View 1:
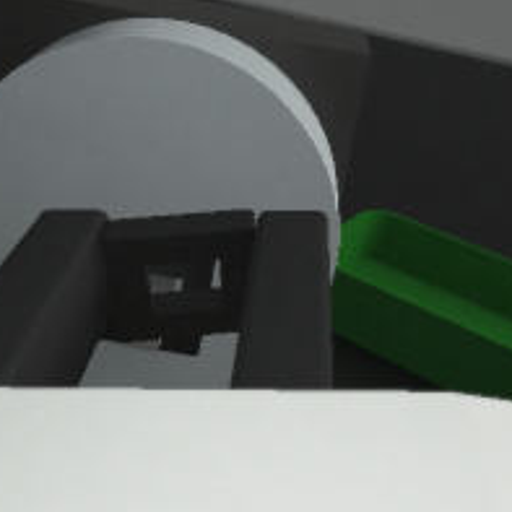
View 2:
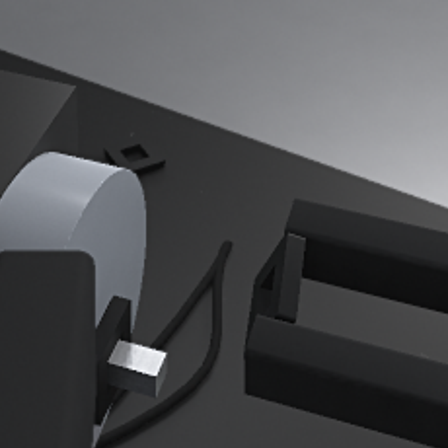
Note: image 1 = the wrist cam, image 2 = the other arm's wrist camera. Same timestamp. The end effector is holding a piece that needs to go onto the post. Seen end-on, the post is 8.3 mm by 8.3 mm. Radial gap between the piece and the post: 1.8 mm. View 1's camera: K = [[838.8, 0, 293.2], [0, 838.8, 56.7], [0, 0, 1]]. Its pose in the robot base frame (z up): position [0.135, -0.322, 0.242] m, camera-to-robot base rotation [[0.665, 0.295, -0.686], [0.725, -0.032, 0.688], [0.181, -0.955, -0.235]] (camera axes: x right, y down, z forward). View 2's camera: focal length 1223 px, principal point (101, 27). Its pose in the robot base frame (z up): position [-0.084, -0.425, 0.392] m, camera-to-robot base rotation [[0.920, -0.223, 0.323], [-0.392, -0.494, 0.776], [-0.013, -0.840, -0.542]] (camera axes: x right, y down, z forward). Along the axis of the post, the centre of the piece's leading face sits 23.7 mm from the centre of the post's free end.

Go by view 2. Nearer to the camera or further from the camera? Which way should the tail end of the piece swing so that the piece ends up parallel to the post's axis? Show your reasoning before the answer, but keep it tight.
If it were straight, the piece would be seen about 82° from end-on
It's seen about 103° from end-on
Its tail end leans 103 - 82 = 21° further from the camera, so its leading end points nearer to the camera
Final answer: nearer

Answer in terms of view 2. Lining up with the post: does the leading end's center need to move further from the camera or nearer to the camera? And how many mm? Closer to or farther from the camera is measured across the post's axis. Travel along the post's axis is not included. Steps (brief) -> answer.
View 2: leading end at (264, 295), post at (161, 375)
View 1: leading end at (184, 265), post at (139, 331)
Let g be the gap along the axis, d the offset away from view 2's camera, and s the offset downward in view 2
s ≈ -25.9 mm
In view 2 it looks 19.7 mm out along the axis: 0.98 g + 0.2 d + 0.01 s = 19.7
In view 1 it looks 3.1 mm across the axis (right is positive): 0.79 d - 0.61 s = 3.1
Solving: g = 23.6 mm, d = -16.1 mm
Final answer: 16.1 mm further

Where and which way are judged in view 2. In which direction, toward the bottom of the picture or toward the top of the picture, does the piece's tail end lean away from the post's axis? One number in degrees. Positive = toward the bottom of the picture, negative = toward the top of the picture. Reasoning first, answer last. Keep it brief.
Leading end at (264, 295)
10 mm back along its center line: (302, 308)
If it were straight, that would be at (304, 306)
The difference has a component of 1.9 px toward the bottom of the picture
At about 4.13 px/mm, that's 1.9 / 4.13 = 0.5 mm
Its tail end leans asin(0.5 / 10) = 3° that way, so its leading end points toward the top of the picture
Final answer: 3

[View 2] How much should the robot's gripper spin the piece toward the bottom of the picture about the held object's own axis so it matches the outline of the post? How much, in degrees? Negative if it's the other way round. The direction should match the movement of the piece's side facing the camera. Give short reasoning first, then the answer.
Across its leading end, its midline runs from (258, 338) to (270, 255)
Matched to the post, that would run from (262, 333) to (267, 260)
So it's rolled about 11° toward the bottom of the picture
Final answer: -11
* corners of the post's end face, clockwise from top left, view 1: (122, 309), (162, 316), (157, 352), (117, 345)
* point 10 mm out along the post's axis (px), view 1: (129, 359)
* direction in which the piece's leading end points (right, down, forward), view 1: [-0.12, -0.54, 0.83]
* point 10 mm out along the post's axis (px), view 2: (197, 386)
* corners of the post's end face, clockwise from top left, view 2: (166, 353), (166, 374), (155, 398), (156, 376)
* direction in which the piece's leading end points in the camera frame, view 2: [-0.95, -0.32, -0.04]
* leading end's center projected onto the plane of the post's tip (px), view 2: (173, 272)
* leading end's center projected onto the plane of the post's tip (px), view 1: (202, 208)

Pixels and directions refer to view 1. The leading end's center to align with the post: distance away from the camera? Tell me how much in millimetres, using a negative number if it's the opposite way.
30.2

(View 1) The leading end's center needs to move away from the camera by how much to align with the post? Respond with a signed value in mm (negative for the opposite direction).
30.2
